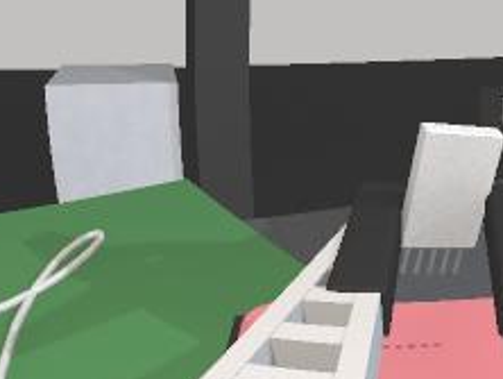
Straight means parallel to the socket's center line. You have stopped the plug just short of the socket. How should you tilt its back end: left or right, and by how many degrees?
Left, 8.4°
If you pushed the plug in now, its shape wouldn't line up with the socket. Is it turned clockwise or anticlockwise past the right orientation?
It's turned anticlockwise past it.
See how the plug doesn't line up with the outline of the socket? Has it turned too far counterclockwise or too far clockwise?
counterclockwise
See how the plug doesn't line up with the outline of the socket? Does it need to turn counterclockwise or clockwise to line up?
clockwise
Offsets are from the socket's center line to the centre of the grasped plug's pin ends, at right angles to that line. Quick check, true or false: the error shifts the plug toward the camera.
False
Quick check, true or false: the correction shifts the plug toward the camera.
True
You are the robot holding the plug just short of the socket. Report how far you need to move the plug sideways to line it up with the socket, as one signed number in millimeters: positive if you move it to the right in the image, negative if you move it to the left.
-2.6 mm
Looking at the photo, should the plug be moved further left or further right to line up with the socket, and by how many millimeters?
Further left, 2.6 mm
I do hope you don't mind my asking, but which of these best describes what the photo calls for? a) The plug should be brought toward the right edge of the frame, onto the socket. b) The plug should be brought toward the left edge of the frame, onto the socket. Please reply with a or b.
b
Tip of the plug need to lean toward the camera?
Yes
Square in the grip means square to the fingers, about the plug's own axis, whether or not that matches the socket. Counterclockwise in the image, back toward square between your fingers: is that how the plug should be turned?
No
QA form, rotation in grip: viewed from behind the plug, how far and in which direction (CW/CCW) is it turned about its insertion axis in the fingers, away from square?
16.9° CCW
